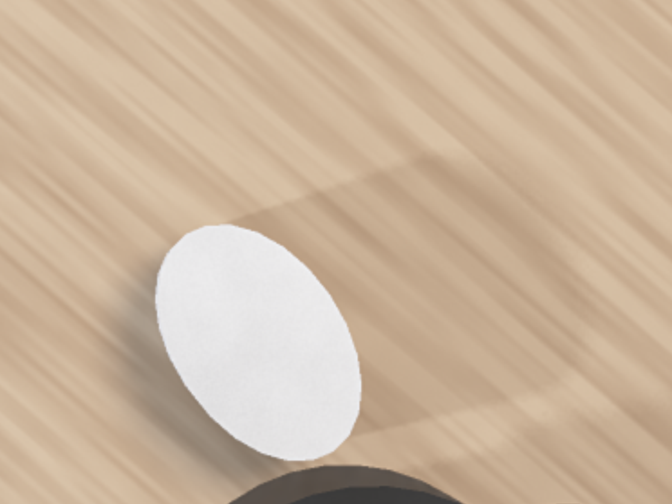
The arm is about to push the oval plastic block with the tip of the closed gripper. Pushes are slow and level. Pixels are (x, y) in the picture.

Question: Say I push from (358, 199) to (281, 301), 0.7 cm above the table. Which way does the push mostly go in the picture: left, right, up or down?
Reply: down

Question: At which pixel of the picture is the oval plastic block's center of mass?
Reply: (254, 340)

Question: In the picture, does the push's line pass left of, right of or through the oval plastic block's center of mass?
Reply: Through it

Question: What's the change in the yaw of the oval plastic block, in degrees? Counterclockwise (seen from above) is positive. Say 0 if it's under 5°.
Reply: 0
